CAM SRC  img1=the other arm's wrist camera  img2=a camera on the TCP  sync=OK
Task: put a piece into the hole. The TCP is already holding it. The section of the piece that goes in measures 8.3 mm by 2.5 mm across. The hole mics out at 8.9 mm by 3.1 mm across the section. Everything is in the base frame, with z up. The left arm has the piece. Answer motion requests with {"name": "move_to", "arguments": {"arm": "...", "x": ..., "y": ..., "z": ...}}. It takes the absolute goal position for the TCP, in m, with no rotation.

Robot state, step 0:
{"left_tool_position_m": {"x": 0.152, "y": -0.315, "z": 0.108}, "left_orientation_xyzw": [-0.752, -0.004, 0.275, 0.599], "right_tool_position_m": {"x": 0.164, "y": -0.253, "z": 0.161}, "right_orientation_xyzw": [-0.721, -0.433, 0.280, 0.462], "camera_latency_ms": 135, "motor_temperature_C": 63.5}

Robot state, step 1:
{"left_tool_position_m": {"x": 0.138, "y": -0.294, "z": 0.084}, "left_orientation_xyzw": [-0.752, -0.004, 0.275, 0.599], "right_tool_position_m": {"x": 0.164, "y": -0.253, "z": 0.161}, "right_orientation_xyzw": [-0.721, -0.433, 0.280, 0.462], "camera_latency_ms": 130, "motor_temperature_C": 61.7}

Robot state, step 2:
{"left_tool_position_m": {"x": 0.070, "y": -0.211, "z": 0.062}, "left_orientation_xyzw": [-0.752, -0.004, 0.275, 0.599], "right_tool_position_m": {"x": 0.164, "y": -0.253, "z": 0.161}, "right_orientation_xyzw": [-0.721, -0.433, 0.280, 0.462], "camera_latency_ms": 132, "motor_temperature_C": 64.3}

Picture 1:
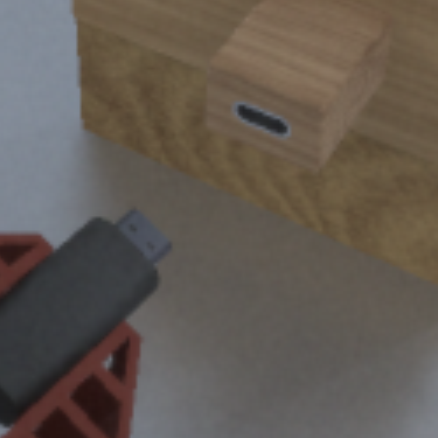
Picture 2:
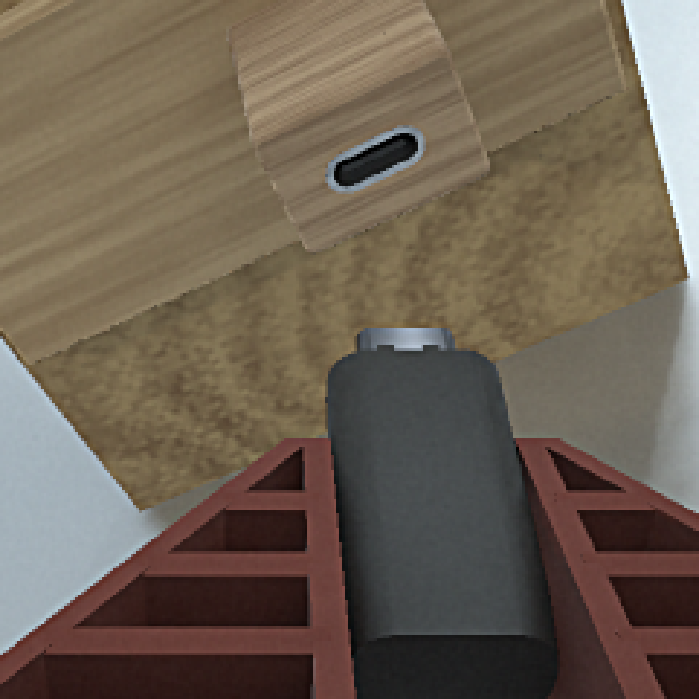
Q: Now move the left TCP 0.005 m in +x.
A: {"name": "move_to", "arguments": {"arm": "left", "x": 0.075, "y": -0.211, "z": 0.062}}
